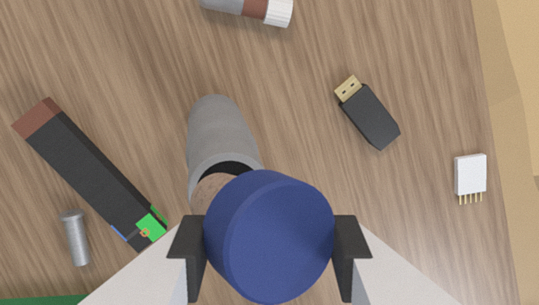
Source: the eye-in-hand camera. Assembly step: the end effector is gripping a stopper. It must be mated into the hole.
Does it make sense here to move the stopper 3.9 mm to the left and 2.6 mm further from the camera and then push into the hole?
Not yet. That move goes the wrong way. Swing the stopper's tail end 20° to the left, pivoting on its tip. Shift the stopper 3.9 mm to the right and 2.6 mm further from the camera. Then push it straight in.

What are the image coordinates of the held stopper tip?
(217, 201)

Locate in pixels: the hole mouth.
(229, 193)

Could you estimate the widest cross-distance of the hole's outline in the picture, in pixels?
68 px

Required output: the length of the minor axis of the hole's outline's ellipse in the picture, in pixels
63 px

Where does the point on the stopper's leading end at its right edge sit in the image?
(243, 193)

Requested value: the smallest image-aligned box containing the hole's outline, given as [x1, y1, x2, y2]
[195, 160, 263, 224]

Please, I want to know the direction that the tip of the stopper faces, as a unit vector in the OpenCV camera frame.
[-0.47, -0.16, 0.87]

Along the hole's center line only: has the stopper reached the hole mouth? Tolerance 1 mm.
No

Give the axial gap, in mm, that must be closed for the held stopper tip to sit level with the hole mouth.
12.5 mm

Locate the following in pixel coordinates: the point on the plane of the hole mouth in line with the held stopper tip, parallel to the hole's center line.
(216, 187)

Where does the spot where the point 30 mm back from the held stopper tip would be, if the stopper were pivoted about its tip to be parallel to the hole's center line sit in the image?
(223, 246)

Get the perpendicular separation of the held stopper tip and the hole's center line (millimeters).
4.7 mm
